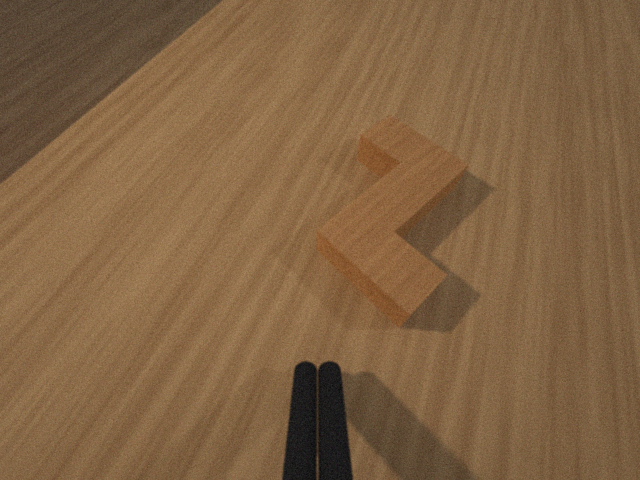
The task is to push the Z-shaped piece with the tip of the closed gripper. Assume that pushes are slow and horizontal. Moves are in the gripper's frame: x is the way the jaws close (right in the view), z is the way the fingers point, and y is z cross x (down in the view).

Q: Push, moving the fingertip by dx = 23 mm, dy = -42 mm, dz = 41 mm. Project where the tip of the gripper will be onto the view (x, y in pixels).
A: (362, 248)

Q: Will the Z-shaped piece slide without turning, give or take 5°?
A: Yes.

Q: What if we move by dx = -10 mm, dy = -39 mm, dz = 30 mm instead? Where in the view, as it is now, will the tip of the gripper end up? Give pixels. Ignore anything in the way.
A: (297, 260)
